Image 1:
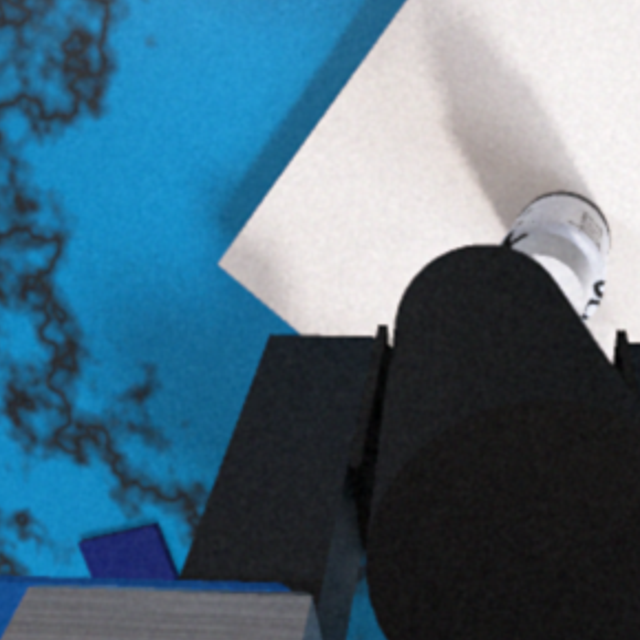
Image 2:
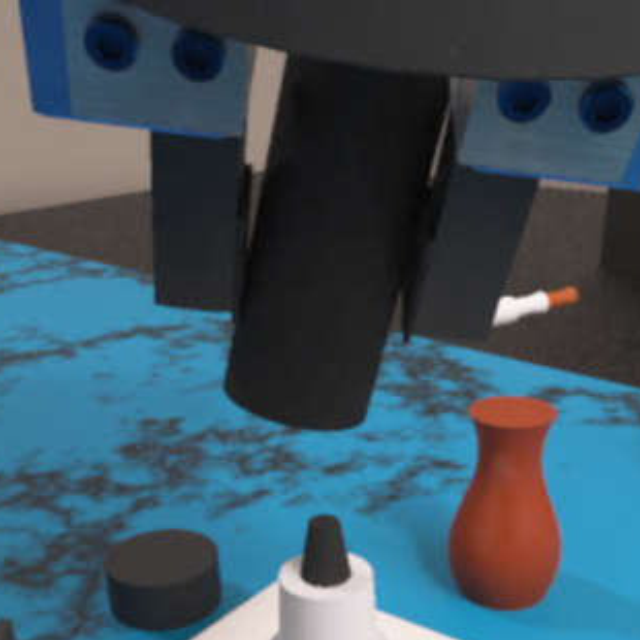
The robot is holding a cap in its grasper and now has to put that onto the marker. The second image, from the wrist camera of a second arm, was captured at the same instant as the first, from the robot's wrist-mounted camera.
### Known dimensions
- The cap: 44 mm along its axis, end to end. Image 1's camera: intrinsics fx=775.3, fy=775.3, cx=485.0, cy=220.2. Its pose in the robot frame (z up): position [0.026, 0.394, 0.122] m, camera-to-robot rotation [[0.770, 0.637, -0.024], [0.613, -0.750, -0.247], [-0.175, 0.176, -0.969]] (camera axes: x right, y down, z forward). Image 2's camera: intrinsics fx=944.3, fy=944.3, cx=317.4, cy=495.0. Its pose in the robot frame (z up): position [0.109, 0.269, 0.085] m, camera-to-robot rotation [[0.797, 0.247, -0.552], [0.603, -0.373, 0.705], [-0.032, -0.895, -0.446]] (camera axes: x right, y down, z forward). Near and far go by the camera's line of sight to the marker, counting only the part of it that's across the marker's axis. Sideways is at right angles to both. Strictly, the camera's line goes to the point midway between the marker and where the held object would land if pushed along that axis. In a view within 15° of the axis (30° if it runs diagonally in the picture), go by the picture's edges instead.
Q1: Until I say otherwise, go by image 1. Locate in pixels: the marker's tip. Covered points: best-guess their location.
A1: [529, 318]

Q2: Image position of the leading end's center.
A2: [482, 329]

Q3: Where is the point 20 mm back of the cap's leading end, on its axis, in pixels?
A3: [499, 399]

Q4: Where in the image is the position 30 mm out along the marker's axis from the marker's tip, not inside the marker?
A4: [492, 410]

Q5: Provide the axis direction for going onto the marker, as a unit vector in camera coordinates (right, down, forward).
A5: [0.18, -0.18, 0.97]

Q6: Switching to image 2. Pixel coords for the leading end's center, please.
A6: [294, 401]

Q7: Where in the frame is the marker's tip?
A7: [324, 521]

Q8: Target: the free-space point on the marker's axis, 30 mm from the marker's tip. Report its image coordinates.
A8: [317, 312]

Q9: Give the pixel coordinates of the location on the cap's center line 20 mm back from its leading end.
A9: [327, 257]

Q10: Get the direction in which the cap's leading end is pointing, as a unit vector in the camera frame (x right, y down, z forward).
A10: [-0.22, 0.88, 0.42]

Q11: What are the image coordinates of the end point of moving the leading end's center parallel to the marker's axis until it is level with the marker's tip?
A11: [299, 510]

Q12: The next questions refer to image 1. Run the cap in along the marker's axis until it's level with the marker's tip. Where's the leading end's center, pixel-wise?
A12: [504, 290]

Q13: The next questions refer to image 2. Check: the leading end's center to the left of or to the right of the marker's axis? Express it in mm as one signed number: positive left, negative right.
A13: 3.4

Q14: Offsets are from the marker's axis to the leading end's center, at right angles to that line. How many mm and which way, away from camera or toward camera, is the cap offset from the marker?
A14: 3.7 mm away from the camera.

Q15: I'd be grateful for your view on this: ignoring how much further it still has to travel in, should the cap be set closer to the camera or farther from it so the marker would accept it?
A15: closer

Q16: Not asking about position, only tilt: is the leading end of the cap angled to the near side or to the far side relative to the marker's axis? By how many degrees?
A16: 0°

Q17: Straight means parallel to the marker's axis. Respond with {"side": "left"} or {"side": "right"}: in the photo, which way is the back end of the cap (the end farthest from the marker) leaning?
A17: {"side": "right"}

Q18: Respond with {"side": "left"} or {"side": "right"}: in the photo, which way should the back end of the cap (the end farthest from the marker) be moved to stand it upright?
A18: {"side": "left"}

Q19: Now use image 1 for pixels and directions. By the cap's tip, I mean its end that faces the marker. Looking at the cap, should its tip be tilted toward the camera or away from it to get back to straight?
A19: toward

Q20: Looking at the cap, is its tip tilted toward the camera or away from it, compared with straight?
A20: away
